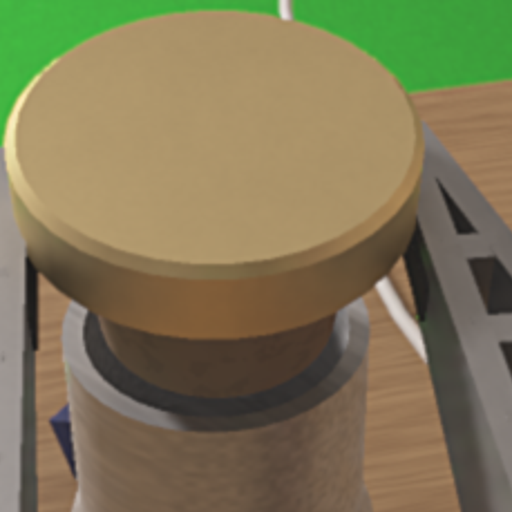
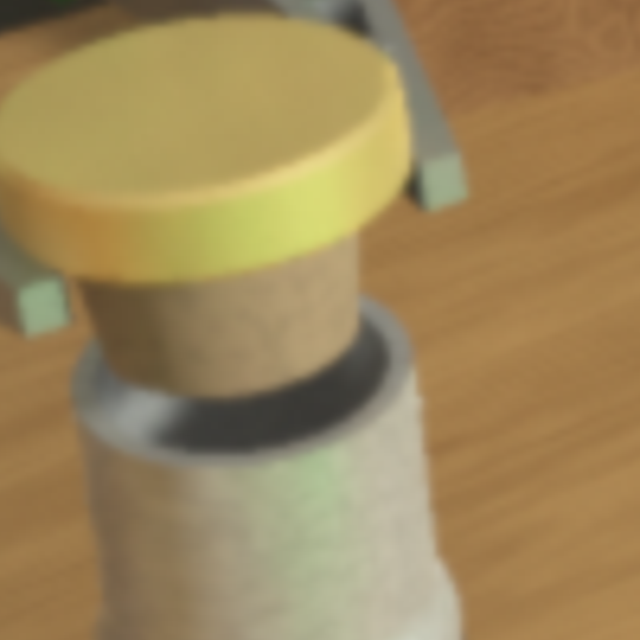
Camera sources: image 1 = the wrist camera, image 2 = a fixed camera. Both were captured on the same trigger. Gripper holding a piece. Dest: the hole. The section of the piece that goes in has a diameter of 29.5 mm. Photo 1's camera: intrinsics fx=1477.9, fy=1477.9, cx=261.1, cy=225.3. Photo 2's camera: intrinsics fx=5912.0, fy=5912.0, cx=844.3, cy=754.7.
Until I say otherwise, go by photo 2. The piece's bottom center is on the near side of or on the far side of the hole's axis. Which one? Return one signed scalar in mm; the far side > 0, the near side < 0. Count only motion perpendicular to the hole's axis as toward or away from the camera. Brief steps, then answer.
Photo 2: bottom at [231, 335], hole at [241, 370]
Photo 1: bottom at [217, 308], hole at [216, 324]
Let g be the gap along the axis, d the offset away from photo 2's camera, and s the offset to the right in photo 2
s ≈ -0.6 mm
In photo 2 it looks 3.6 mm out along the axis: 0.83 g + 0.55 d = 3.6
In photo 1 it looks 1.8 mm out along the axis: 0.77 g - 0.62 d + 0.16 s = 1.8
Solving: g = 3.5 mm, d = 1.3 mm
Answer: 1.3
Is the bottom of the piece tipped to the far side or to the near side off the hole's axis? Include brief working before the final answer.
If it were straight, the piece would be seen about 57° from end-on
It's seen about 63° from end-on
Its upper end leans 63 - 57 = 6° to the far side, so its bottom points to the near side
Answer: Near side
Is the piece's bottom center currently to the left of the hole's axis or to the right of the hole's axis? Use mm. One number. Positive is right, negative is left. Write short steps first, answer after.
Bottom at [231, 335], hole at [241, 370]
Gap along the axis ≈ 3.5 mm
Pushed straight in, it lands at [235, 363]
Its miss has a component of 5.7 px left
Scale that way ≈ 9.97 px/mm
Offset = 5.7 / 9.97 = 0.6 mm
Answer: -0.6
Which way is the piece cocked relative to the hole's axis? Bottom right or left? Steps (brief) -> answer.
Bottom at [231, 335]
20 mm back along its center line: [199, 156]
If it were straight, that would be at [209, 165]
The difference has a component of 8.1 px left
At about 10.2 px/mm, that's 8.1 / 10.2 = 0.8 mm
Its upper end leans asin(0.8 / 20) = 2° that way, so its bottom points right
Answer: Right
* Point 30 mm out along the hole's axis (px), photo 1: [209, 95]
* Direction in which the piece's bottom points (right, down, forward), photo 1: [-0.01, 0.74, 0.68]
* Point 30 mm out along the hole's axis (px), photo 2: [208, 114]
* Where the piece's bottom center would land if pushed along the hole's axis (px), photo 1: [218, 332]
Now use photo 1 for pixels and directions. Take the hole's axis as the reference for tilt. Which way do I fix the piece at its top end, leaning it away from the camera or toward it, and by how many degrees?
Away from the camera, 6°
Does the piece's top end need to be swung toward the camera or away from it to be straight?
The top end needs to be swung away from the camera.
